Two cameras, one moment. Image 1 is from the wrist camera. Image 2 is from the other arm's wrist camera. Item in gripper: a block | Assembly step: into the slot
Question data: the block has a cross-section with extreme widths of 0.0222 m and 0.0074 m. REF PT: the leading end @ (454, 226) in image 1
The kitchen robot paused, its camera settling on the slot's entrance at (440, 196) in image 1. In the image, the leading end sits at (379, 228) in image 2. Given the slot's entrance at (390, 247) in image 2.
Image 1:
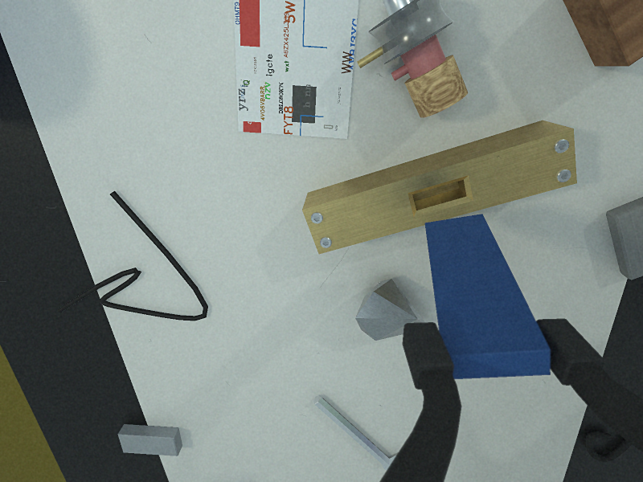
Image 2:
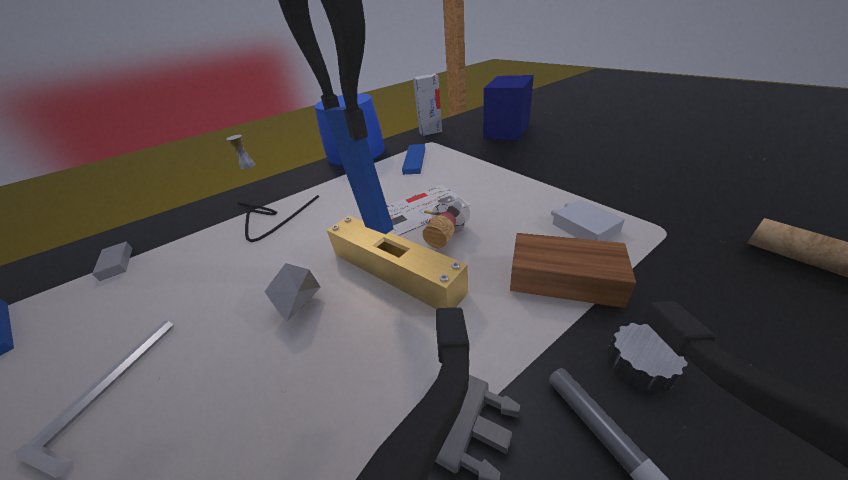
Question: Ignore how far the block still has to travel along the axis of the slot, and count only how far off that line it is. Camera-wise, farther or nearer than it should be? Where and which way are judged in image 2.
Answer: Nearer
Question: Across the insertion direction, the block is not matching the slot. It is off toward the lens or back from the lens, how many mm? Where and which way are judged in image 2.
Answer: Toward the lens, 3 mm.
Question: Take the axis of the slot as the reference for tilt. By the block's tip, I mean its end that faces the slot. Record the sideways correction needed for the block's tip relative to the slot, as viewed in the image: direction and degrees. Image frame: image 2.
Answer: Left, 4°
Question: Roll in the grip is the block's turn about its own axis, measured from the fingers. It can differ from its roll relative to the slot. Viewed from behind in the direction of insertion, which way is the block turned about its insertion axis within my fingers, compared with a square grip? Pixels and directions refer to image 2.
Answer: Anticlockwise
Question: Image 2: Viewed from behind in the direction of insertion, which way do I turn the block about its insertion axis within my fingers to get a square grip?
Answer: Clockwise
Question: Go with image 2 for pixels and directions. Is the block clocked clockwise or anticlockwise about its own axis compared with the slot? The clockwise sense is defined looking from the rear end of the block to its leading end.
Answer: clockwise
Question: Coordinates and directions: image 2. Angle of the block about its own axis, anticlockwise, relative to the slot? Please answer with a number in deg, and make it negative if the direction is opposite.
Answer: -4
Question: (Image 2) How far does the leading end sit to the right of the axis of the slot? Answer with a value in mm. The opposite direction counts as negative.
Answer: -5
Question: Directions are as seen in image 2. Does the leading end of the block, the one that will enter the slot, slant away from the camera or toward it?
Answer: toward
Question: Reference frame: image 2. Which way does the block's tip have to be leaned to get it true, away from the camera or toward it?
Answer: Away
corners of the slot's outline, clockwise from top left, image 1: (413, 195), (464, 180), (467, 197), (417, 212)
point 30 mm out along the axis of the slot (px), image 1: (458, 221)
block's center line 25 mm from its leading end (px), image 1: (462, 255)
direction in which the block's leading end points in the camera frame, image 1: [0.18, -0.45, 0.88]
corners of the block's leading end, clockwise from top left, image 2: (365, 227), (373, 222), (394, 229), (385, 234)
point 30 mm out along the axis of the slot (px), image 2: (383, 212)
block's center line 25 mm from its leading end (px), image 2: (368, 194)
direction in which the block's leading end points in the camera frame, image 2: [0.20, 0.82, 0.53]
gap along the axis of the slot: 20 mm
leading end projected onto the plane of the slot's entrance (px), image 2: (384, 251)
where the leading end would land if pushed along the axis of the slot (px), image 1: (442, 209)
